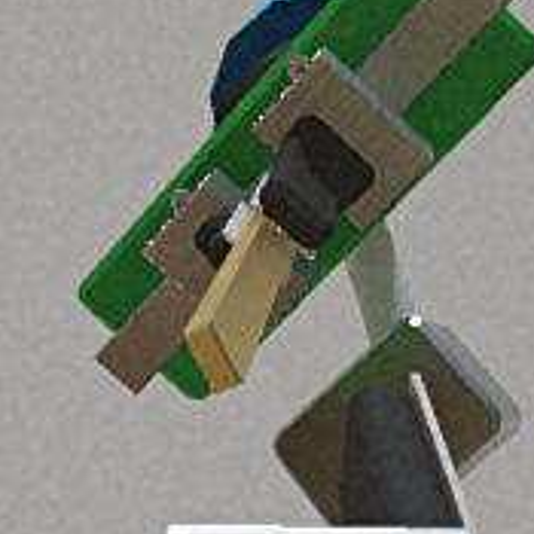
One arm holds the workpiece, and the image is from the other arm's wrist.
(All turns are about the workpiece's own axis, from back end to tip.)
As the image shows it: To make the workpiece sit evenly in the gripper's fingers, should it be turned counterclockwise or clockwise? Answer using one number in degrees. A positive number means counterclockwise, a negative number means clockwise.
21
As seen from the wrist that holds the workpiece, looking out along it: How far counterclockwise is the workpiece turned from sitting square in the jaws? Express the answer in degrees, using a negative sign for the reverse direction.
21
